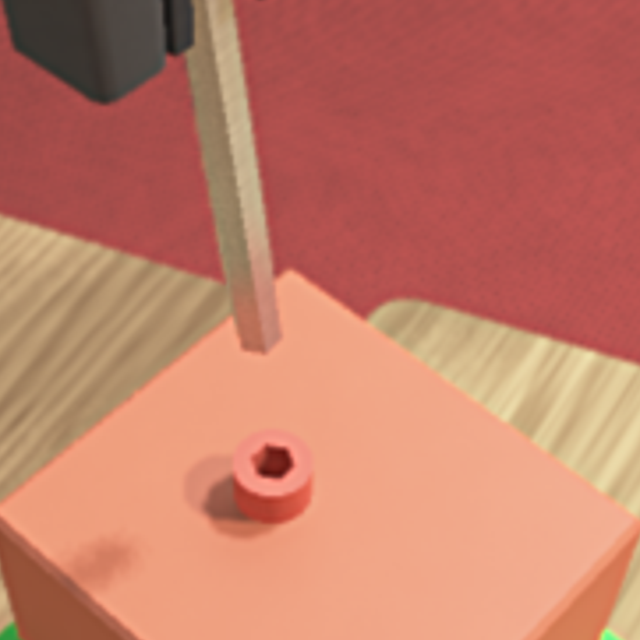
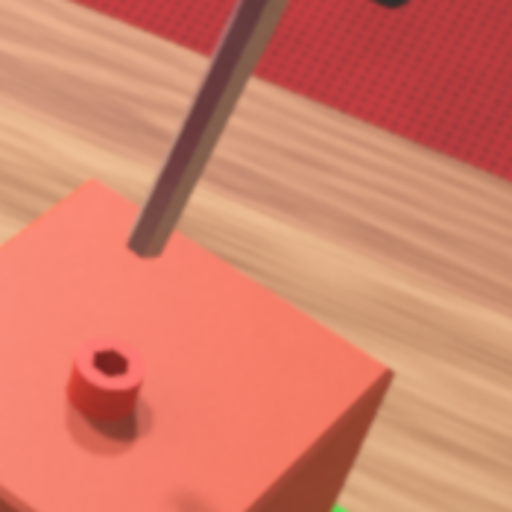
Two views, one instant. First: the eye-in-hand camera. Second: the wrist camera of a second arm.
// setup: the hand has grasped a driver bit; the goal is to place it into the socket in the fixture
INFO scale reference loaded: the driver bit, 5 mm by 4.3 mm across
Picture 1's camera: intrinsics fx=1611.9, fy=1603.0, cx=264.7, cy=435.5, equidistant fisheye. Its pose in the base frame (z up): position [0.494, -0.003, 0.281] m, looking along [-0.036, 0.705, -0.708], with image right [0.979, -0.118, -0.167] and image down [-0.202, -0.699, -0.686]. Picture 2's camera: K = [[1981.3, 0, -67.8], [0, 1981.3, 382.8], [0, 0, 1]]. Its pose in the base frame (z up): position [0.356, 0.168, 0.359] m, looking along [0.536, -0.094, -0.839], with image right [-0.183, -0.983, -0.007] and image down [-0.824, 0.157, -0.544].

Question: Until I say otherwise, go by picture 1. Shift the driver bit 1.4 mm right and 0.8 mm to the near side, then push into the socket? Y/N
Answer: No. Tilt the driver bit's back end 5 degrees right and 5 degrees to the far side, pivoting on its tip. Then make that move, and push it straight in.
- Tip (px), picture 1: (259, 337)
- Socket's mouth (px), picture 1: (273, 462)
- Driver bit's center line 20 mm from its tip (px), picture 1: (238, 218)
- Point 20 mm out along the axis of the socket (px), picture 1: (273, 353)
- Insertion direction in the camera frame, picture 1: [0.00, 0.57, 0.82]
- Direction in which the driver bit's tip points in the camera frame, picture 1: [0.09, 0.49, 0.86]
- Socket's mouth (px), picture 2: (110, 363)
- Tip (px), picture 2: (143, 246)
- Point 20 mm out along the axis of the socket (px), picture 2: (145, 248)
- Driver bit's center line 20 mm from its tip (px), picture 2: (200, 128)
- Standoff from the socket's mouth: 21.6 mm
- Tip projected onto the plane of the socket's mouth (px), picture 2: (105, 371)
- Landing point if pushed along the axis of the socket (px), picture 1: (260, 456)
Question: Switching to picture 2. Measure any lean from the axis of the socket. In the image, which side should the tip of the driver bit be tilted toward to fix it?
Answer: Right
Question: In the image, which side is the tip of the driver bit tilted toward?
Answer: Left
